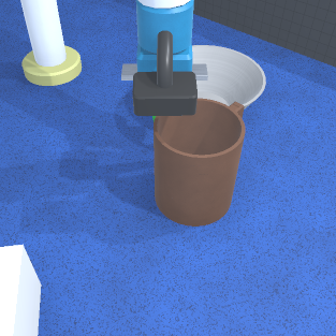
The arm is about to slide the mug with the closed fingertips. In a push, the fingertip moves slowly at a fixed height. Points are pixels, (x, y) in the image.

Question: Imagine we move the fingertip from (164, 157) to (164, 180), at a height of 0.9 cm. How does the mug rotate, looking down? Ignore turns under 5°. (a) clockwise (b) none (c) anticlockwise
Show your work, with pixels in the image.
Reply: In the image, it goes mostly down.
The center of mass is at (198, 165). Projected to the push's height, it's at (196, 187).
The push's line passes left of the center of mass.
Pushing down, left of the center of mass, turns it counterclockwise.
Answer: c
